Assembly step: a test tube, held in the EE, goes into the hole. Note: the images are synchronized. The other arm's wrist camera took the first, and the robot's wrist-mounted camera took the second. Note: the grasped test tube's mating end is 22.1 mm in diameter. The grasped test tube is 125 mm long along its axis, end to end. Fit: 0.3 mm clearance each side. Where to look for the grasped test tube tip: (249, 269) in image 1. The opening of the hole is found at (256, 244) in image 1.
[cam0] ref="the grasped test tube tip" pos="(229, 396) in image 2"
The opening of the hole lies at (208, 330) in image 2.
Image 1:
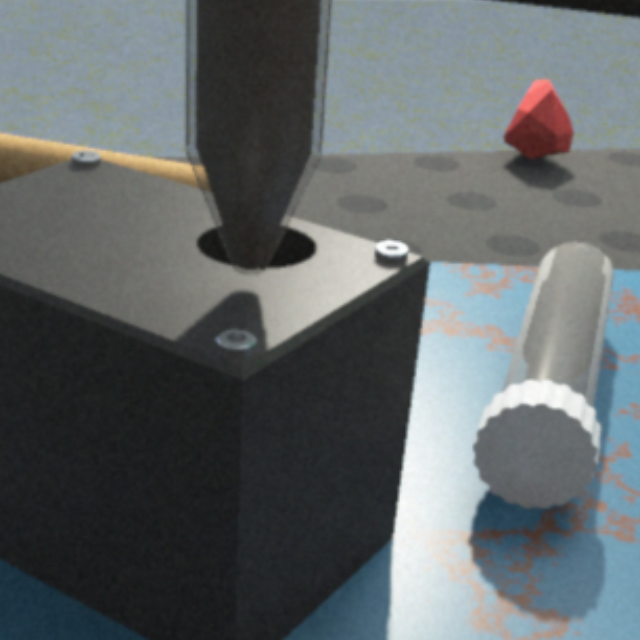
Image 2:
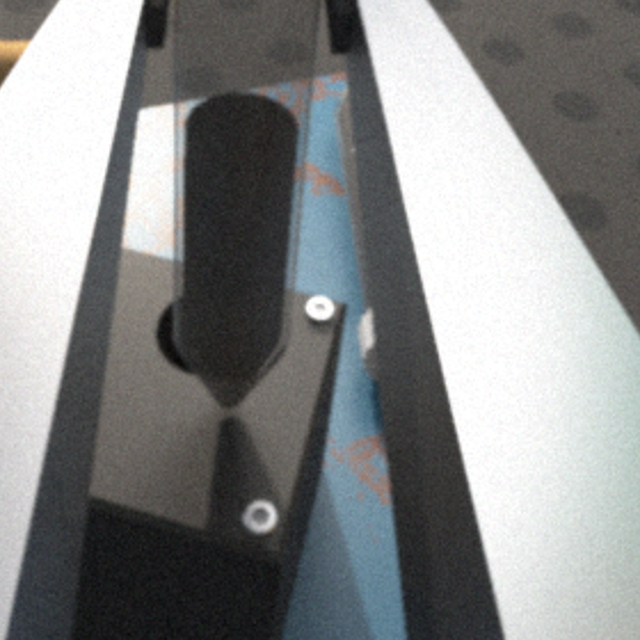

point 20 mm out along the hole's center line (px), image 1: (260, 136)
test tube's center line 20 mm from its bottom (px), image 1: (253, 151)
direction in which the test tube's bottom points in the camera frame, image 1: [-0.05, 0.82, 0.57]
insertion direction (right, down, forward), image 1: [-0.05, 0.81, 0.59]
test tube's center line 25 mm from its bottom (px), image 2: (233, 311)
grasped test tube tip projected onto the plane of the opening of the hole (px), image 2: (228, 405)
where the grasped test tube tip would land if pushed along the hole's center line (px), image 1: (248, 285)
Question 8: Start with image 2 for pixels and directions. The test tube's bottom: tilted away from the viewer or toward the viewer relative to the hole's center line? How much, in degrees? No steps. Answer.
1 degree toward
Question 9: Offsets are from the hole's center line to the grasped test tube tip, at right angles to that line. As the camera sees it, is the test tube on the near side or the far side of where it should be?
the near side
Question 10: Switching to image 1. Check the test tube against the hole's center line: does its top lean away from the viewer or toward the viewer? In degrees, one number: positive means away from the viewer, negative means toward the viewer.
1
